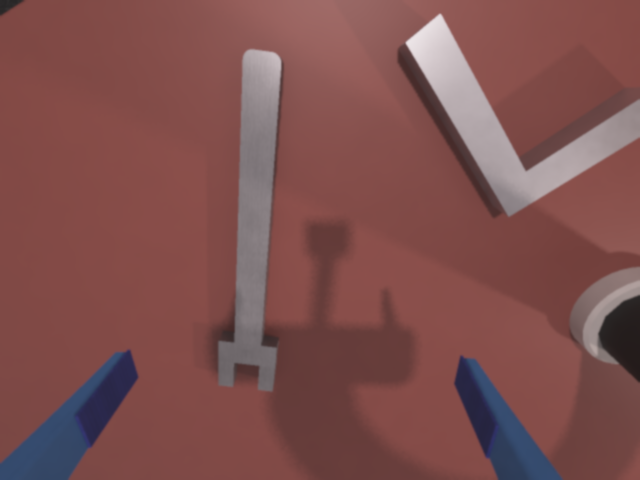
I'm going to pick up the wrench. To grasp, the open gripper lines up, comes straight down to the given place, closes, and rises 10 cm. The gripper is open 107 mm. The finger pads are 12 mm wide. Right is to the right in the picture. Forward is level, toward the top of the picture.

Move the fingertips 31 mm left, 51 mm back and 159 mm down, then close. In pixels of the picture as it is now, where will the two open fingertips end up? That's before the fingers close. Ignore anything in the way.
(214, 268) and (341, 269)

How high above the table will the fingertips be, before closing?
7 mm

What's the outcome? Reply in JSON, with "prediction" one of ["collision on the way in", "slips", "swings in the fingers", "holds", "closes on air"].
{"prediction": "holds"}
